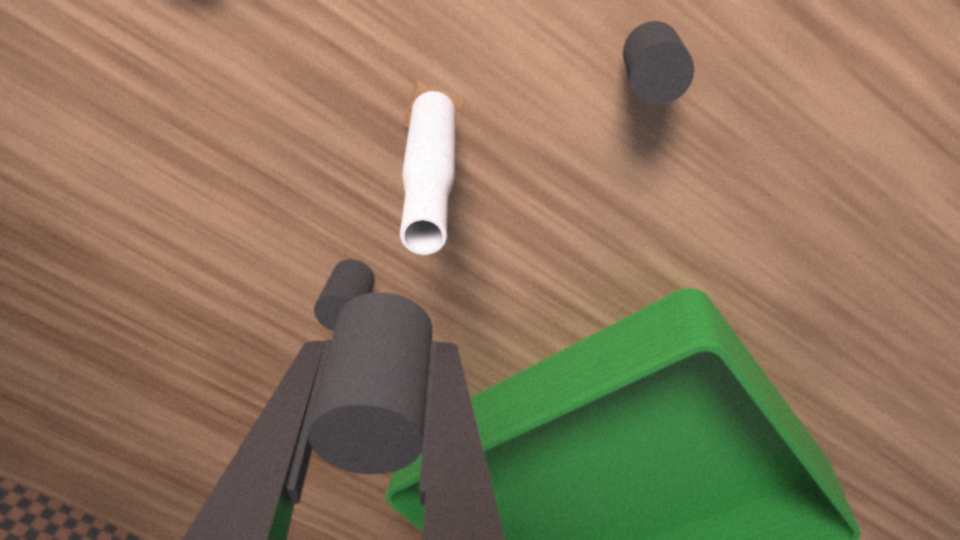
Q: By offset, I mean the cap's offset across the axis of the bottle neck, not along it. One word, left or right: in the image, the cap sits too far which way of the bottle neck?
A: left
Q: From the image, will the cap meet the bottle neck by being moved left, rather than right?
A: No
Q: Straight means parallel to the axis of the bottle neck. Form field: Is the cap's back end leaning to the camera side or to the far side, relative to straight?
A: The back end leans 3° to the far side.
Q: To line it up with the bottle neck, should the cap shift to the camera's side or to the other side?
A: the other side
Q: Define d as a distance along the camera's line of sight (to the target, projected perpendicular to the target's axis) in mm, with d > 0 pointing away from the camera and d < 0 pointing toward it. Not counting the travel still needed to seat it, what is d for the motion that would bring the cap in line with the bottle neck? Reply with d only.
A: 6.9
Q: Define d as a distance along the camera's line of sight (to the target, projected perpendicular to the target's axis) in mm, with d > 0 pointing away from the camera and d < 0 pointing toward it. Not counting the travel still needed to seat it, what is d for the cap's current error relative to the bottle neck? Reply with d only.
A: -6.9
